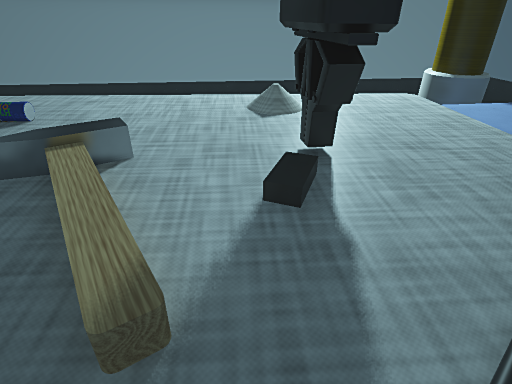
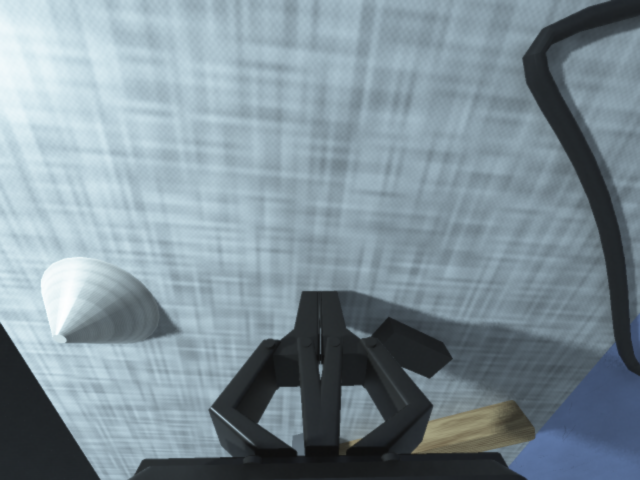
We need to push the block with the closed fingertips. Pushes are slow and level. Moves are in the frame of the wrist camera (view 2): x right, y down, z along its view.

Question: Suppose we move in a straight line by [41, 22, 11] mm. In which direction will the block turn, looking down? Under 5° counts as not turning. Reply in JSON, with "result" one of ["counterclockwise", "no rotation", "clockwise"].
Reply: {"result": "no rotation"}

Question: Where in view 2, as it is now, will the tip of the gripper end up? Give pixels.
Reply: [384, 335]

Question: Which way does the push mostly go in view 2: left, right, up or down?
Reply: right

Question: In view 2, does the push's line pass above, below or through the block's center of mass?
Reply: Through it
